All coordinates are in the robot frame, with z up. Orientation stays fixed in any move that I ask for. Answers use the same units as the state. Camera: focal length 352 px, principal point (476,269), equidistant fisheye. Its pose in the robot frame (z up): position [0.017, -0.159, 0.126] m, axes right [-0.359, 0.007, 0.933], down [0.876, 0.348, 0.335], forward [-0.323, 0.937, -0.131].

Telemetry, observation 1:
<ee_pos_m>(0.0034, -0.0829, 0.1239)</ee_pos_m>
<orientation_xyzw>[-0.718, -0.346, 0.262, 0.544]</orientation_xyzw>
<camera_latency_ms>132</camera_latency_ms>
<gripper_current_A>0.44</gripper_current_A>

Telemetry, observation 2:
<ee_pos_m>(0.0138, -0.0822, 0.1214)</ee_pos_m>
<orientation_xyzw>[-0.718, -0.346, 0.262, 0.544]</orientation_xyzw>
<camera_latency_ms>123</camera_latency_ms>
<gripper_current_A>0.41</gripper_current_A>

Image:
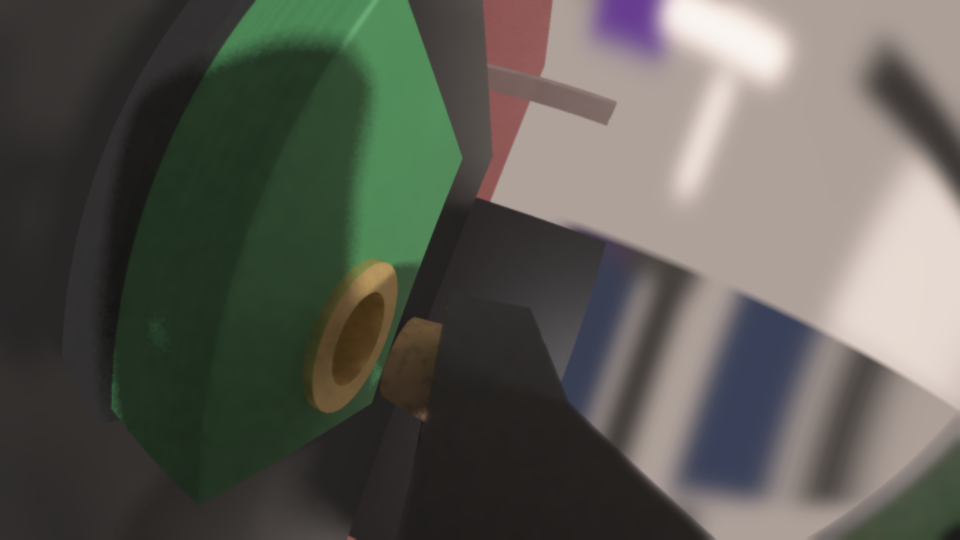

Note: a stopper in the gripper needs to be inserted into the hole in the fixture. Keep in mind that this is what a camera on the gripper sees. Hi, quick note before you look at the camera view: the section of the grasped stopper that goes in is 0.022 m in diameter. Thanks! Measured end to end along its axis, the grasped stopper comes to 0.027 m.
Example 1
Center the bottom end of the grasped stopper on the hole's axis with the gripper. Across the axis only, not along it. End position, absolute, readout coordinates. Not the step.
(0.0138, -0.0822, 0.1214)
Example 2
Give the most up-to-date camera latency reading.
123 ms
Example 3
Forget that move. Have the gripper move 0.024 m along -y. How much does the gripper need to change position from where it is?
(0.0000, -0.0240, 0.0000)
